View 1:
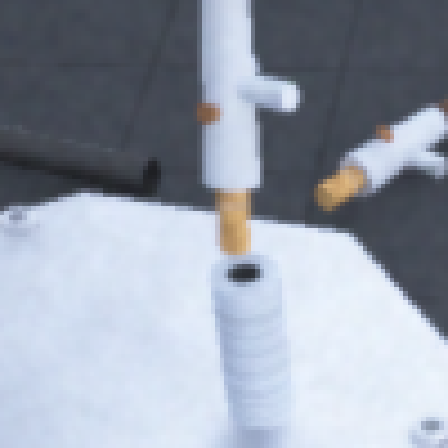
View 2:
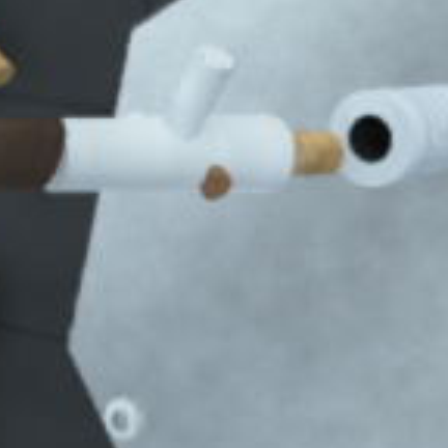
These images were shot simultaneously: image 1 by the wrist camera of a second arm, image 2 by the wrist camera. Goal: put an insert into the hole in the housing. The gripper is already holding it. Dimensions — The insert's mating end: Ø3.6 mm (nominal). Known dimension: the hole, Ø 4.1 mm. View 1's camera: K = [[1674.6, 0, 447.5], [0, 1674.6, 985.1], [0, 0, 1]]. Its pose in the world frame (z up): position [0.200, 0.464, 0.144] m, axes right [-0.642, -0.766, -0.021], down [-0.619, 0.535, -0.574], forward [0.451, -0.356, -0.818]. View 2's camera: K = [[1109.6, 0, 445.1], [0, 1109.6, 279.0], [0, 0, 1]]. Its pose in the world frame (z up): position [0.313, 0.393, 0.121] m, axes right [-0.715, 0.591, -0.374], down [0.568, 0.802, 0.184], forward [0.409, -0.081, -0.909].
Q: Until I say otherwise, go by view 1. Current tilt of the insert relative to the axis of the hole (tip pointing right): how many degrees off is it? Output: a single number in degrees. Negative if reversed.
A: -6
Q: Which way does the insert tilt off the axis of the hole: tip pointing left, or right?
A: left
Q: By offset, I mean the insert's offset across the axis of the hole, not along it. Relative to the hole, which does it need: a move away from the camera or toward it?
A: toward
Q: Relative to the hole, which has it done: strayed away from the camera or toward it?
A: away
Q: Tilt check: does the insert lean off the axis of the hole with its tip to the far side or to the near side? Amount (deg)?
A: near side, 15°
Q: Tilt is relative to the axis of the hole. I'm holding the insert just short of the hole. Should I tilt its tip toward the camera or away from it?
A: Away from the camera.
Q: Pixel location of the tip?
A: [234, 250]
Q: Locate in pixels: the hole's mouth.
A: [244, 273]
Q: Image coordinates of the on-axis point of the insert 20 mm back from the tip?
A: [227, 52]
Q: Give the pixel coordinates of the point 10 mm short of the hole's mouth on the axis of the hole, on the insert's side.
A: [233, 188]
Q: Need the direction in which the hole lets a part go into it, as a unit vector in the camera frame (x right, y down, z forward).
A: [0.02, 0.57, 0.82]
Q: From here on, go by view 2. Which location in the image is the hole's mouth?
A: [370, 138]
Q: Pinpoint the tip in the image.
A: [329, 153]
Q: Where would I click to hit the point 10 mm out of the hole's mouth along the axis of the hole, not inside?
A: [312, 147]
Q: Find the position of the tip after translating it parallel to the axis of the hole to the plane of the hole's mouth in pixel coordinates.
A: [332, 152]
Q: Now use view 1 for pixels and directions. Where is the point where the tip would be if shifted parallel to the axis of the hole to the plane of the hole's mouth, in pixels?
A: [235, 255]
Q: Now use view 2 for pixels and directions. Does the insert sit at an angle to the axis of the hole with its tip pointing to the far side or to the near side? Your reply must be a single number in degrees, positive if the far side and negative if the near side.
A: -15
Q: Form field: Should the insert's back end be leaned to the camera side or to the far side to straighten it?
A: The back end should be leaned 15° to the camera side.
